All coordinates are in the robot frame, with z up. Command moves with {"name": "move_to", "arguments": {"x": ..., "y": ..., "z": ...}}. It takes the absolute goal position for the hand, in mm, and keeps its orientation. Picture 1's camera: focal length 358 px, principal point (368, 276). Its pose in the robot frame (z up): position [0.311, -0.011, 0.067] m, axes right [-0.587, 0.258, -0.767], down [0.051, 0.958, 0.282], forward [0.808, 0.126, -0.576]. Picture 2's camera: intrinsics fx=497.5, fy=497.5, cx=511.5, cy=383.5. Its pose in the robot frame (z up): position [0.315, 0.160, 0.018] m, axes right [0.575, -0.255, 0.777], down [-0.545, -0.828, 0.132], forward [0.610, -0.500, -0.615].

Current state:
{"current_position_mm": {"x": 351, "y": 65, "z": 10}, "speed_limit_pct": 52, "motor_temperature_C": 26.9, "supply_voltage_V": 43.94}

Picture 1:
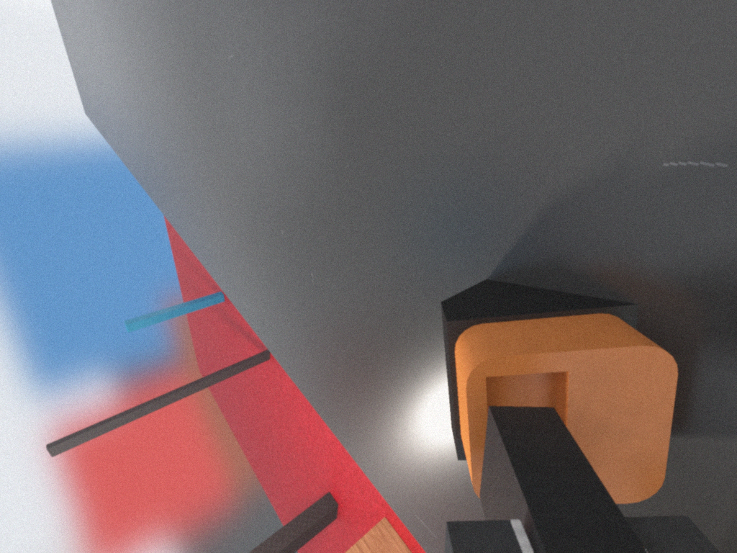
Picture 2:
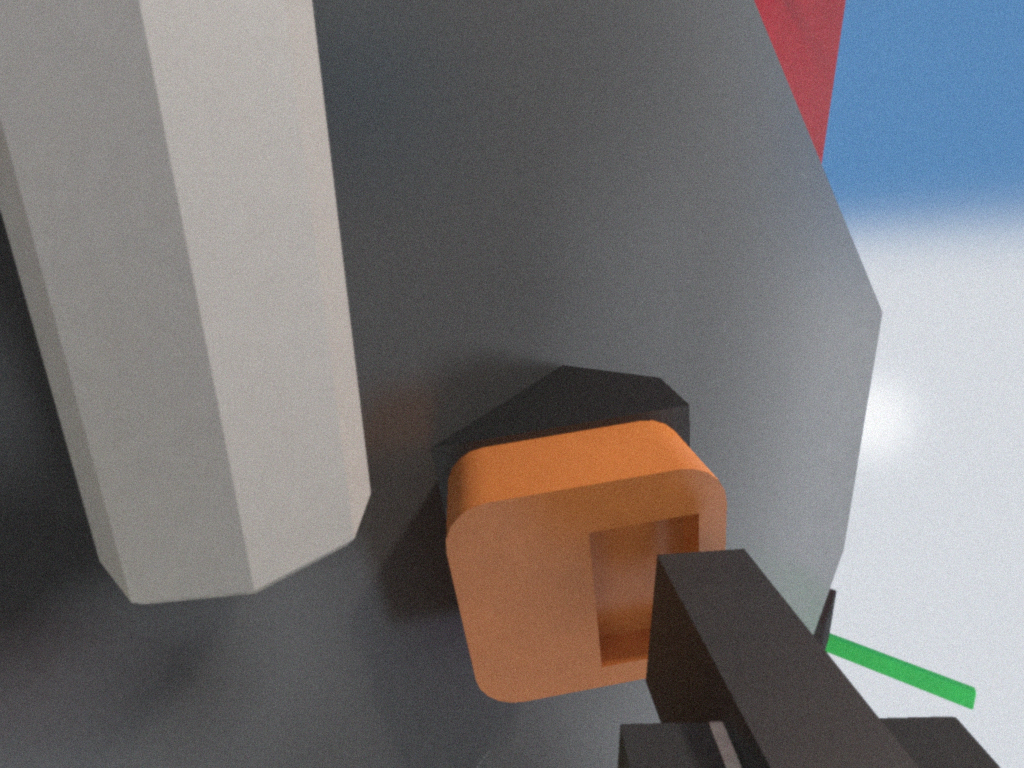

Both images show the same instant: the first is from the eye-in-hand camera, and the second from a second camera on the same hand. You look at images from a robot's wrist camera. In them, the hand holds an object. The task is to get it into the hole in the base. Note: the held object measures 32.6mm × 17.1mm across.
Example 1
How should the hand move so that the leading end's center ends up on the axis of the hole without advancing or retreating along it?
{"name": "move_to", "arguments": {"x": 347, "y": 65, "z": 5}}
